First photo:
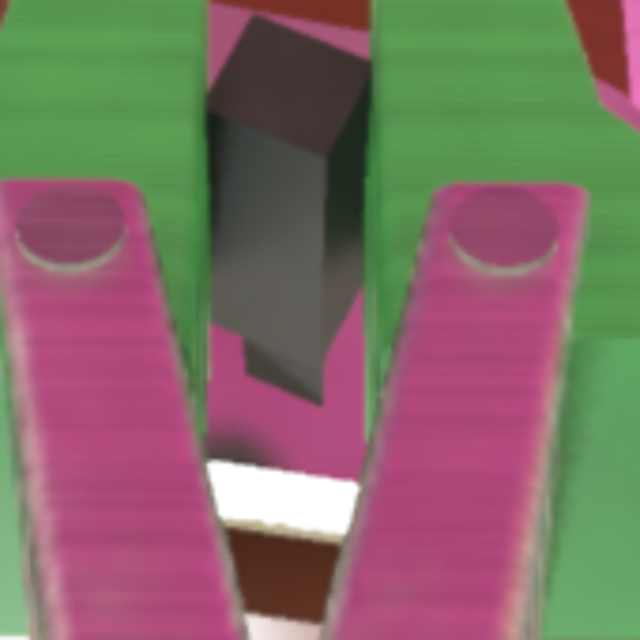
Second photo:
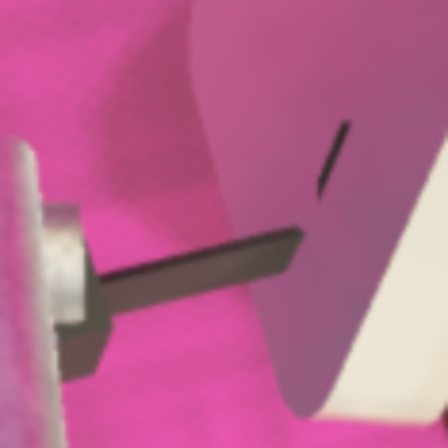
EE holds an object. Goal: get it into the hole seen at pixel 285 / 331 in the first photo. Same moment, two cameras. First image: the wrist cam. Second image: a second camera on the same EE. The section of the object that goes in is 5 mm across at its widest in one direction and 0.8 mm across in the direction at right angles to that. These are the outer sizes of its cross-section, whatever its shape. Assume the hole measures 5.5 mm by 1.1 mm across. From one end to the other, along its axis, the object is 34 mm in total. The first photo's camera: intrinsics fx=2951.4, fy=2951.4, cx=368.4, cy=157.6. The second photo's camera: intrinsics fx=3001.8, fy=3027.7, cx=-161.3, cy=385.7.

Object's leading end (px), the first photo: (286, 385)
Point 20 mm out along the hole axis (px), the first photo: (382, 122)
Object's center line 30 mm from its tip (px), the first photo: (288, 126)
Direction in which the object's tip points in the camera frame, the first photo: [-0.03, 0.48, 0.88]
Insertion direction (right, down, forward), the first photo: [-0.28, 0.61, 0.74]
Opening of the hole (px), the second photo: (332, 157)
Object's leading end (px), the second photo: (293, 246)
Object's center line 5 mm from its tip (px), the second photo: (198, 270)
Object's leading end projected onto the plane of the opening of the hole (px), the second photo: (354, 252)
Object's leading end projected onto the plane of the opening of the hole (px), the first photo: (271, 416)
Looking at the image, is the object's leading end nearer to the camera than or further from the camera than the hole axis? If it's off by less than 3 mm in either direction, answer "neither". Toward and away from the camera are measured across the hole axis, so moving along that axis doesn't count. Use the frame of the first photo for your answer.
Nearer
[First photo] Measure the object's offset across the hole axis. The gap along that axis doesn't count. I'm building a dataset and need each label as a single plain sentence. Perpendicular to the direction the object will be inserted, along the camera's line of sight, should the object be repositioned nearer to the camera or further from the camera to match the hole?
It should be repositioned further from the camera.
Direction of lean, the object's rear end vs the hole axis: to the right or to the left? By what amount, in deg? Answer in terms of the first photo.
Left, 10°
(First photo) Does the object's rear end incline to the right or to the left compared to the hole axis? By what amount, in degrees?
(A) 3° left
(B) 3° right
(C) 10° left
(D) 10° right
C
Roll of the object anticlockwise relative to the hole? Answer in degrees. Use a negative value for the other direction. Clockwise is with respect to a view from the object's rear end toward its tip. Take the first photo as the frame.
-23
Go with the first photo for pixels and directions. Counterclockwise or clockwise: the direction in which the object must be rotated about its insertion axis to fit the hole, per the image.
counterclockwise
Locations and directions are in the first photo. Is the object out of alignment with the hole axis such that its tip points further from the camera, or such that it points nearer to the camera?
Further
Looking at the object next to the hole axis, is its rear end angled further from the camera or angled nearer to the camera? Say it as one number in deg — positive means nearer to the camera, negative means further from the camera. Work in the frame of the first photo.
+15
